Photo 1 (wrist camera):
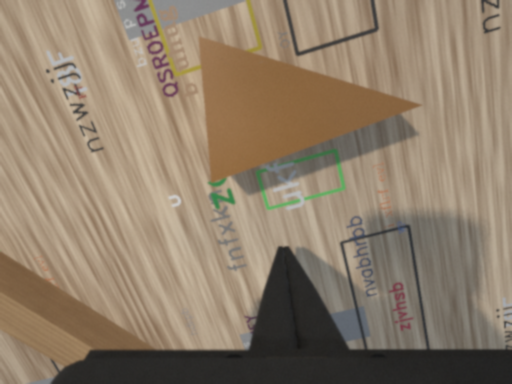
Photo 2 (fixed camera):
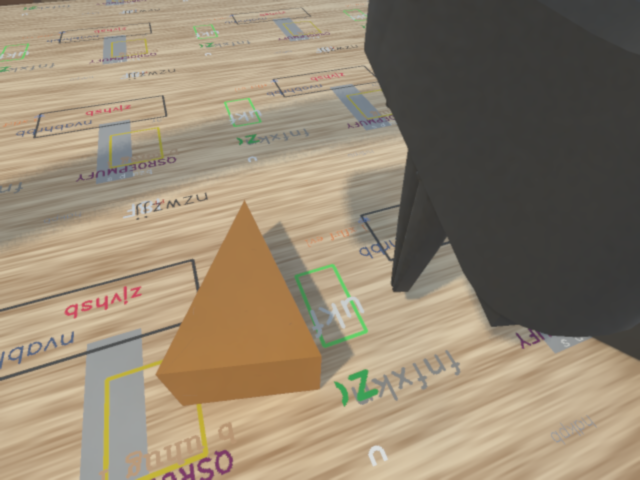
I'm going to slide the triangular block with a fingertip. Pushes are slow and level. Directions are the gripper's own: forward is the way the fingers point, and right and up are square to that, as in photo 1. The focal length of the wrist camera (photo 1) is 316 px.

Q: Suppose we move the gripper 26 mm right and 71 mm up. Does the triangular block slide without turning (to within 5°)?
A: No

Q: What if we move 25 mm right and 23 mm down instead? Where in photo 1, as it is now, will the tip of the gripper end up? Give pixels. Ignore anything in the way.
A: (332, 291)

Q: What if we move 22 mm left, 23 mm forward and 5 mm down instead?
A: (241, 241)

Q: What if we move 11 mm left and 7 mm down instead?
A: (259, 264)

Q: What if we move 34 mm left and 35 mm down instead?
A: (216, 312)

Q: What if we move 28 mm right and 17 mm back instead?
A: (352, 271)
